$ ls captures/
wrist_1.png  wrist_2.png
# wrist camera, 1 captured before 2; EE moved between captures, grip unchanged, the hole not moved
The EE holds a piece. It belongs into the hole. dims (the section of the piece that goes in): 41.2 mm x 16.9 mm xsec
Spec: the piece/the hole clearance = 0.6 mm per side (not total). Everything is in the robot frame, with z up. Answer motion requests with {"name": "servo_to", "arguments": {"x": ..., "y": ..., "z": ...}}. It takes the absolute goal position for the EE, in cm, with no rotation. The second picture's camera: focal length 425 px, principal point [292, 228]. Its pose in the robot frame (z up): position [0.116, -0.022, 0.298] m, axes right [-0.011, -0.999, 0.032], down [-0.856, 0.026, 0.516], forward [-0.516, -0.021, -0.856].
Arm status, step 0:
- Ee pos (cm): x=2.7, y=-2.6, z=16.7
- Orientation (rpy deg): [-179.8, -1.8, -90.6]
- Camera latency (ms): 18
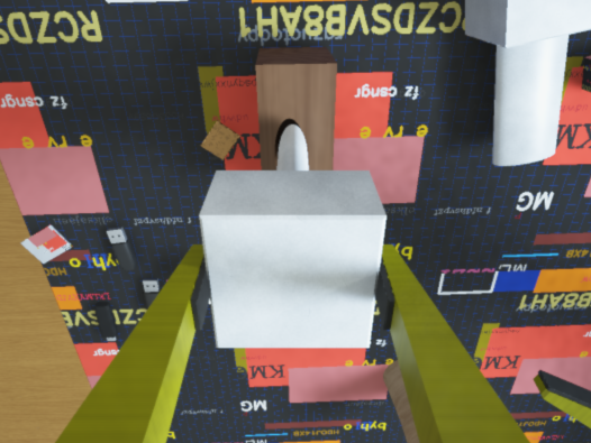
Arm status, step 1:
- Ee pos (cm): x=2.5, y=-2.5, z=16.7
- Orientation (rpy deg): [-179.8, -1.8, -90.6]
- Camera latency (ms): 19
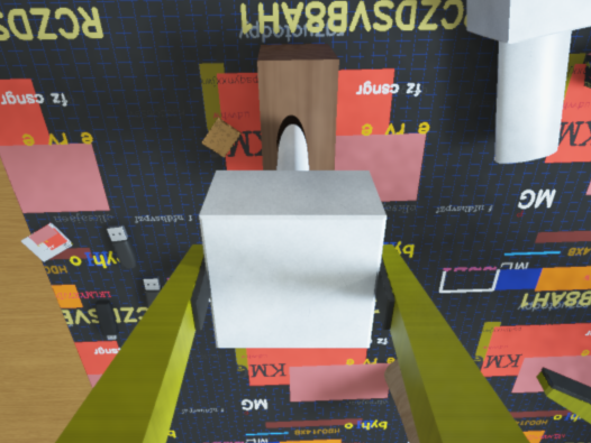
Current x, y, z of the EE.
x=2.5, y=-2.5, z=16.7
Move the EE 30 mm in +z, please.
{"name": "servo_to", "arguments": {"x": 2.5, "y": -2.5, "z": 19.7}}
